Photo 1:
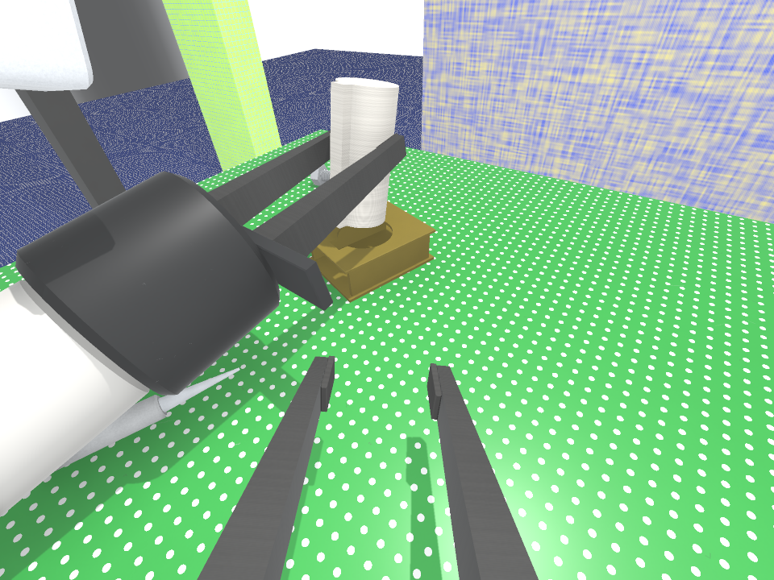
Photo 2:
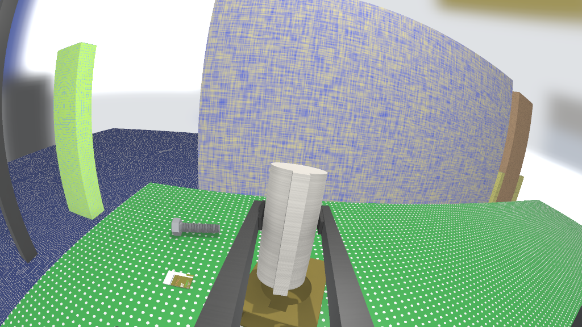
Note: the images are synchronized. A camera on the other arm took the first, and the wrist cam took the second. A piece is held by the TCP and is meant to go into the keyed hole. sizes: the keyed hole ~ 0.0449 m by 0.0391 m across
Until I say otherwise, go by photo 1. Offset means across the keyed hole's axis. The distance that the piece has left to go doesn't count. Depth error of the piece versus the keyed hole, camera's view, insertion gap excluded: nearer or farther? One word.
farther

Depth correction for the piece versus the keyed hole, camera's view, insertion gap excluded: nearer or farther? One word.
nearer

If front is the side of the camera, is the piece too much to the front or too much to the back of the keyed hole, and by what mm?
Too much to the back, 4.7 mm.

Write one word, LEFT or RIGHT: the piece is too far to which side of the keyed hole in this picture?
LEFT

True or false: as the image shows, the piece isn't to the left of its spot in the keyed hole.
False

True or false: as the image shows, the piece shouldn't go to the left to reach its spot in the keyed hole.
True

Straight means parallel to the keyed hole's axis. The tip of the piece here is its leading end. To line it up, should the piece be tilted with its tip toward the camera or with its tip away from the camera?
Tilt it 5.1° with its tip away from the camera.

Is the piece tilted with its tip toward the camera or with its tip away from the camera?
It's tilted 5.1° with its tip toward the camera.

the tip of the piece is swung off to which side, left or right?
left

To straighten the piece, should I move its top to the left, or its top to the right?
Top to the left

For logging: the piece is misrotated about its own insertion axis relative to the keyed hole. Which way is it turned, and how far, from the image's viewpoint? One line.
counterclockwise 13.9 degrees

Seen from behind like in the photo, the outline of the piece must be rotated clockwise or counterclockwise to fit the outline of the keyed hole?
clockwise
